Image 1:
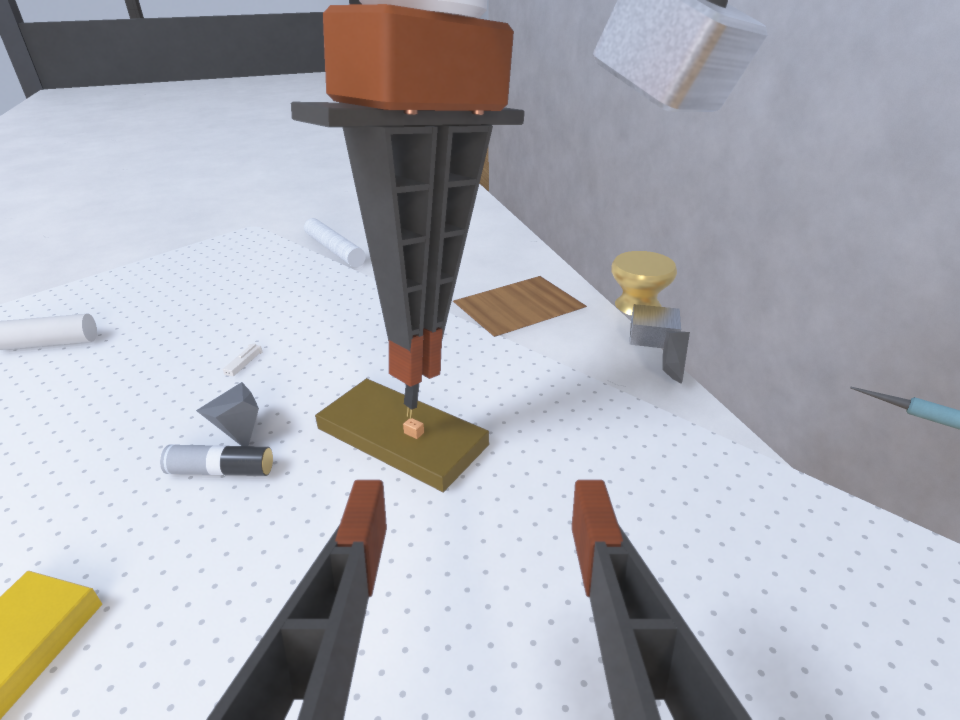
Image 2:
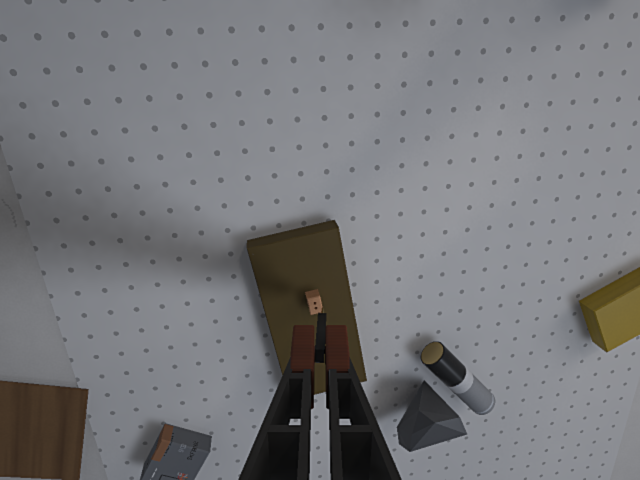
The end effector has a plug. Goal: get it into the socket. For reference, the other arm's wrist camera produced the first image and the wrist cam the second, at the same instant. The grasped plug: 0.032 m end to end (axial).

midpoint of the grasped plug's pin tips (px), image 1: (409, 417)
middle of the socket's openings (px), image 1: (413, 423)
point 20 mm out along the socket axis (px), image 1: (410, 391)
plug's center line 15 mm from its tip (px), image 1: (411, 391)
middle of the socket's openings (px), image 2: (315, 305)
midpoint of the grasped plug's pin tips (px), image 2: (322, 311)
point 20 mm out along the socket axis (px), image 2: (322, 331)
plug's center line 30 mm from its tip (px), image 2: (319, 352)
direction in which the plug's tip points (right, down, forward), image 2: [0.04, -0.34, 0.94]
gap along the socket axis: 0.005 m
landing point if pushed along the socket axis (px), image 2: (320, 305)
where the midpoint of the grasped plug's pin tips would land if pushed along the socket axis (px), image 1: (409, 425)
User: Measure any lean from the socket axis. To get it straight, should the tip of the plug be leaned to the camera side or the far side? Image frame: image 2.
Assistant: Lean it 4° to the camera side.
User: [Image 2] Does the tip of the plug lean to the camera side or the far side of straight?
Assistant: It leans to the far side, by 4°.
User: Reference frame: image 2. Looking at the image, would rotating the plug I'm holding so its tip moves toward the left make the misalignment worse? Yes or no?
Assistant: No
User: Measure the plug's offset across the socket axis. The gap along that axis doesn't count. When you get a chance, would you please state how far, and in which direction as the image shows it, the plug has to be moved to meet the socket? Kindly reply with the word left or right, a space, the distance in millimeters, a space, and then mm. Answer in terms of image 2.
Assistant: left 2 mm
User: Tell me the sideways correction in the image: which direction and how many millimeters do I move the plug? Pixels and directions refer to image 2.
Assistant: Left, 2 mm
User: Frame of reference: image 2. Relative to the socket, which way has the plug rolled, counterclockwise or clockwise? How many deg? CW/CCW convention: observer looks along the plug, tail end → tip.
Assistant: Hard to tell from this view: probably between 26 degrees clockwise and 8 degrees counterclockwise. I'd look again from closer, or from another side.
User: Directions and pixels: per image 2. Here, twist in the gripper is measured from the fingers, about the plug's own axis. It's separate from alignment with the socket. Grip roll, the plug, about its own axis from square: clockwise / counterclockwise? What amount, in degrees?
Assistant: Hard to tell from this view: probably between 30 degrees clockwise and 4 degrees counterclockwise. A closer look or another angle would help.
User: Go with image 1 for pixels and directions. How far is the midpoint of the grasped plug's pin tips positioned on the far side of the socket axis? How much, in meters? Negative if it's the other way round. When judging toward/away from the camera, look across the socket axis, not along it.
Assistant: -0.001
